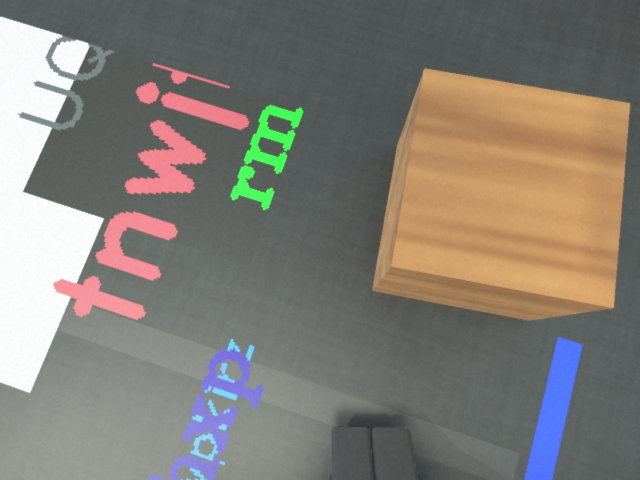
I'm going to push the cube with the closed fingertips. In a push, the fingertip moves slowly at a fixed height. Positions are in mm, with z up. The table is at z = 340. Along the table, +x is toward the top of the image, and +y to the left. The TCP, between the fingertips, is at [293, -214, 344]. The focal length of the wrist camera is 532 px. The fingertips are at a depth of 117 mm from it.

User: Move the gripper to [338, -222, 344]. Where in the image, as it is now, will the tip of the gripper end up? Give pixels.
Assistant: [397, 245]

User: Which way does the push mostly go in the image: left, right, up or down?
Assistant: up

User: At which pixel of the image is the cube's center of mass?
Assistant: [483, 210]

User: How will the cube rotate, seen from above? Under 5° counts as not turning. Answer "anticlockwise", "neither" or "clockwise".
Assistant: clockwise
